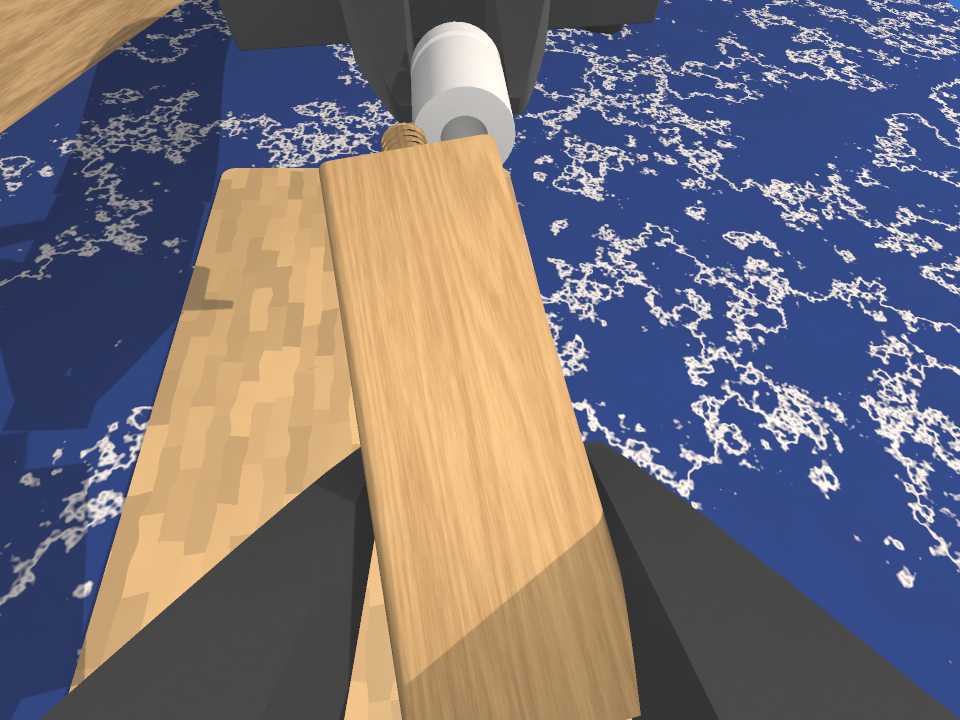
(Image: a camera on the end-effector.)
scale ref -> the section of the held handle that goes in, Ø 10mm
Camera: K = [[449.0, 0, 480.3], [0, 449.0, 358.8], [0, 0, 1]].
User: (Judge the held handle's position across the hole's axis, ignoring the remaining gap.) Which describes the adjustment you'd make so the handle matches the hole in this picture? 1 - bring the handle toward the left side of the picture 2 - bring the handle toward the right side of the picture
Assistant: 2
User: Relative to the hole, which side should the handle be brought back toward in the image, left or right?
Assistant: Right
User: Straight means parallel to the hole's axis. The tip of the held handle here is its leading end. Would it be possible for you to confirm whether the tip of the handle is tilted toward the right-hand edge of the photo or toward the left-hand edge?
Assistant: It is tilted toward the left-hand edge.
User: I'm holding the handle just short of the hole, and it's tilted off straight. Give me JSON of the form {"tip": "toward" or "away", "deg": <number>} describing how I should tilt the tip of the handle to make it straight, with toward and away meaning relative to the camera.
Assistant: {"tip": "away", "deg": 7}
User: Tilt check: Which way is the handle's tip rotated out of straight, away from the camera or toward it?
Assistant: The tip is rotated 7° toward the camera.
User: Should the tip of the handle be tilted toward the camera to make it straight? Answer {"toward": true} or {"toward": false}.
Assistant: {"toward": false}
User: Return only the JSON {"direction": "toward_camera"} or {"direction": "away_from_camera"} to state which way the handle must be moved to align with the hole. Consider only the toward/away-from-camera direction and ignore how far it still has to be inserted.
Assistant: {"direction": "away_from_camera"}
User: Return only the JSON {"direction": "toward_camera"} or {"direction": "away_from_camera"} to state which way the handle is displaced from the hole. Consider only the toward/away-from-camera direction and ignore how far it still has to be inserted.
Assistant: {"direction": "toward_camera"}
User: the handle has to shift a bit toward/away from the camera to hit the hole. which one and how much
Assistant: away, 1 mm
